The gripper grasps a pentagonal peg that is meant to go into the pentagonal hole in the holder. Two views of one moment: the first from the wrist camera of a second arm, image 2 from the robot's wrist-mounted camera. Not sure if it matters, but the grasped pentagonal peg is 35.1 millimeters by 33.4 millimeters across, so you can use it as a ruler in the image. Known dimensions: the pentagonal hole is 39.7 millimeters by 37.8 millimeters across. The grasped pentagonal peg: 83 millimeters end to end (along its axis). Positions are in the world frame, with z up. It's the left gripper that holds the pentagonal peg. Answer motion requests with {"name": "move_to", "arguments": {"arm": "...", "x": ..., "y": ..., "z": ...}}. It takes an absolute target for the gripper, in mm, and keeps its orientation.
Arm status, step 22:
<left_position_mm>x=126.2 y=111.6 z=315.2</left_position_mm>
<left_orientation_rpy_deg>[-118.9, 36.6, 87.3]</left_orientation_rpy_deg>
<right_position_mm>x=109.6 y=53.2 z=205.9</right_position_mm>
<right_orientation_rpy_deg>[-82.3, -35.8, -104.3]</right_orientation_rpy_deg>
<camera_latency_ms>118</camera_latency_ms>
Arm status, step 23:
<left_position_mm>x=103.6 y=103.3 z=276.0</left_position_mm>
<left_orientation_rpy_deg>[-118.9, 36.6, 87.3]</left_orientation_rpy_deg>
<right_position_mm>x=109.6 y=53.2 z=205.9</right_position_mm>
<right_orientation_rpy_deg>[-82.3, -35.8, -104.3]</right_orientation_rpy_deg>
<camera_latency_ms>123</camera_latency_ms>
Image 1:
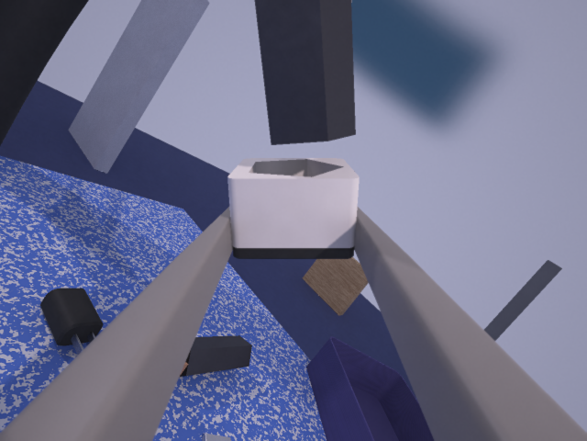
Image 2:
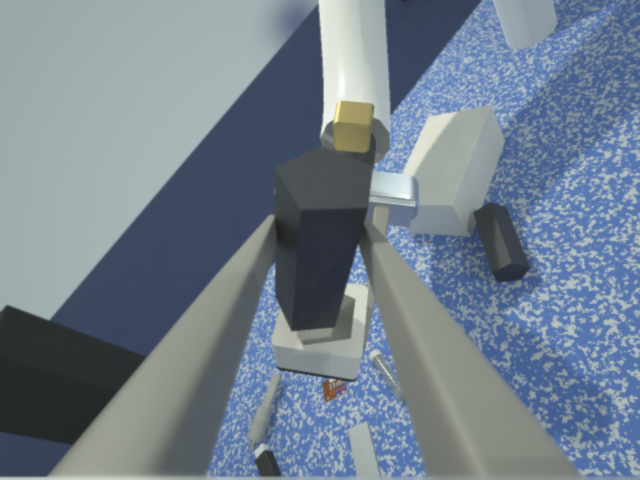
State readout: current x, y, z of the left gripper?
x=103.6 y=103.3 z=276.0
